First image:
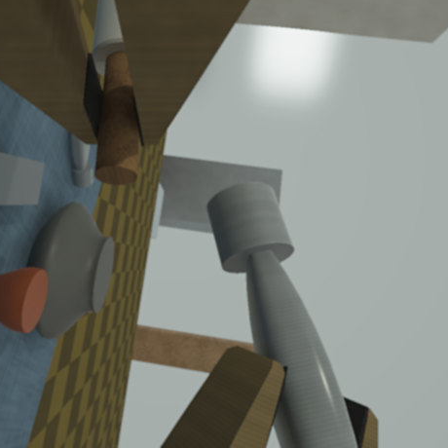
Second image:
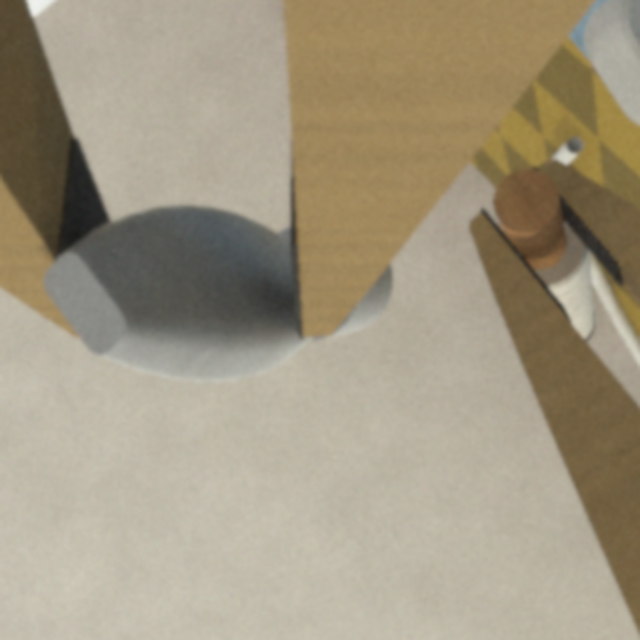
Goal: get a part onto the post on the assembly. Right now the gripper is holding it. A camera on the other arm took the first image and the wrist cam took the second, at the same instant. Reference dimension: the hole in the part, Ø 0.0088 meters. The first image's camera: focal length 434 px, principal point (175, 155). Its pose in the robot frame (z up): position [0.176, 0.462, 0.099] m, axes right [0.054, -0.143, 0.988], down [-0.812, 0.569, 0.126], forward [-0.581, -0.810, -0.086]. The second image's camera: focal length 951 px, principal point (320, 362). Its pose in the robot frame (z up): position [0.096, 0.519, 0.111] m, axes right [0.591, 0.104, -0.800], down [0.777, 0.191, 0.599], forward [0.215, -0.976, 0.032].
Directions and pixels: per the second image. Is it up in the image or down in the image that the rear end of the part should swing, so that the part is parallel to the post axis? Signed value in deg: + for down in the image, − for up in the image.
-11
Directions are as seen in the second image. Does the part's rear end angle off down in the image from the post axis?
yes
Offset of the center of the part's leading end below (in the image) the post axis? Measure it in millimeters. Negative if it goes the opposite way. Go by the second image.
9.7
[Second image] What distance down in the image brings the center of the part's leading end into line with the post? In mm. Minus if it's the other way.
-9.7
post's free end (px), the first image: (116, 176)
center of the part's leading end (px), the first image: (239, 199)
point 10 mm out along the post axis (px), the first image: (112, 223)
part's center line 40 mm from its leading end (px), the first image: (307, 418)
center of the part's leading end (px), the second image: (343, 279)
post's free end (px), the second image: (525, 200)
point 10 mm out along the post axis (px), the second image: (519, 181)
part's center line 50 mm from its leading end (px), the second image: (144, 298)
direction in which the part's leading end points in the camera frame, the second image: [0.37, -0.11, 0.92]
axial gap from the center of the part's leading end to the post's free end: 2.3 mm
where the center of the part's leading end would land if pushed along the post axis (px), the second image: (347, 282)
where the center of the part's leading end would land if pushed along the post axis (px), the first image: (238, 189)
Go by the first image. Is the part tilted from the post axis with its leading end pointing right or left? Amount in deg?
left, 11 deg
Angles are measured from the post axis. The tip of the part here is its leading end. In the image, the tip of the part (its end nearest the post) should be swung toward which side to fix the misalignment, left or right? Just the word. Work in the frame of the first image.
right
